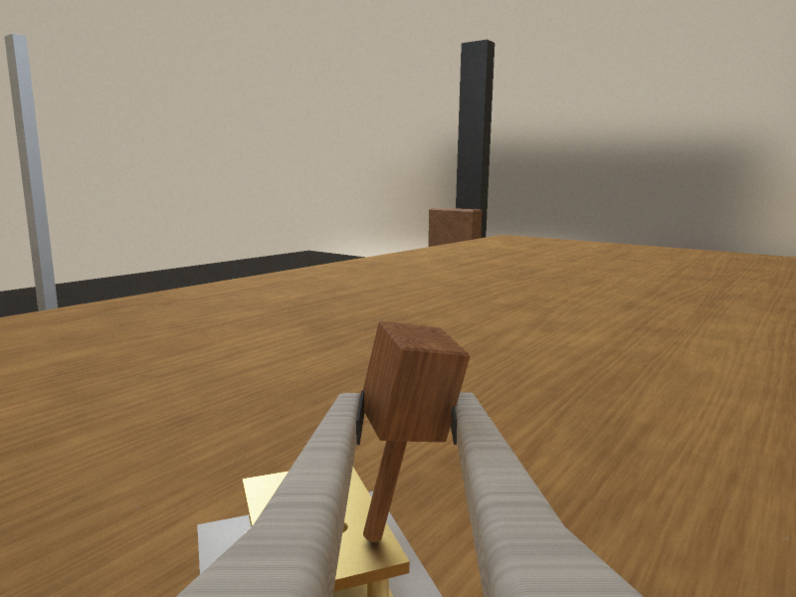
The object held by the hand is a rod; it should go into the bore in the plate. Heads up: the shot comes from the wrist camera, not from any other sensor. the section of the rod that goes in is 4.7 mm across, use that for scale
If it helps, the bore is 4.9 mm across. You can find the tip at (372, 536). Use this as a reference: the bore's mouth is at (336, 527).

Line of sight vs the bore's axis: 56 degrees
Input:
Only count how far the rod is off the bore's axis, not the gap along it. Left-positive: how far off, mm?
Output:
-8.5 mm
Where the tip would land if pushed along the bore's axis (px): (372, 538)
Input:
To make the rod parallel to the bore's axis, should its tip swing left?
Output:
No
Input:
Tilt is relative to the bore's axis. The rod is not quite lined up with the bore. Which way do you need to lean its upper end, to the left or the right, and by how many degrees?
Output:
To the left, 12°
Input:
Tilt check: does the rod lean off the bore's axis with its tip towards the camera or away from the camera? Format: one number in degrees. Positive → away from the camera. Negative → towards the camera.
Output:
4
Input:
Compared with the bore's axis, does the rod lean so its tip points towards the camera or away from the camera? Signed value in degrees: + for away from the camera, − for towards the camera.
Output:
4
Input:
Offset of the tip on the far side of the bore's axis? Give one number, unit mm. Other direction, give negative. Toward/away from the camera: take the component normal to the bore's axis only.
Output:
-5.0
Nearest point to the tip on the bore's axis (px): (336, 525)
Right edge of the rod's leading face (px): (379, 537)
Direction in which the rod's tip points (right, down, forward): [-0.23, 0.94, 0.25]
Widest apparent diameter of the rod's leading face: 16 px
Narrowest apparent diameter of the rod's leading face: 10 px
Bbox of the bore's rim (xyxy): [326, 521, 346, 533]
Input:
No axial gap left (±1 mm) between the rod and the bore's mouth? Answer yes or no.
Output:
Yes
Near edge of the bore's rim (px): (336, 533)
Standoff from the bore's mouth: 0.6 mm
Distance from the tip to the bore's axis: 9.8 mm
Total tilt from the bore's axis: 13 degrees
